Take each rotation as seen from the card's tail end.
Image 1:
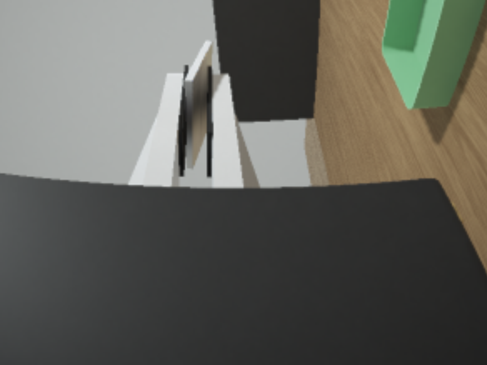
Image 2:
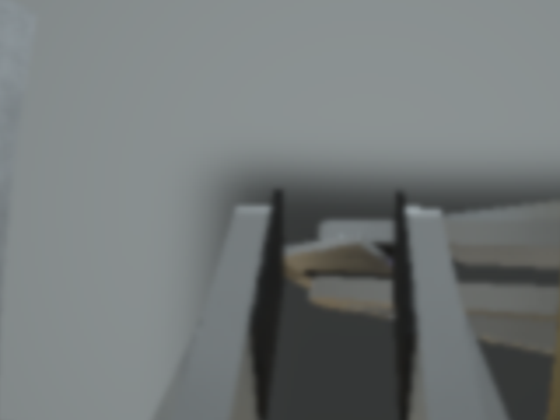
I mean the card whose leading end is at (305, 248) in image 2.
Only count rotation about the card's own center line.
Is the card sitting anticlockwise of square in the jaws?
no
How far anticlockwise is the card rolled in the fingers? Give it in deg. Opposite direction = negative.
-13
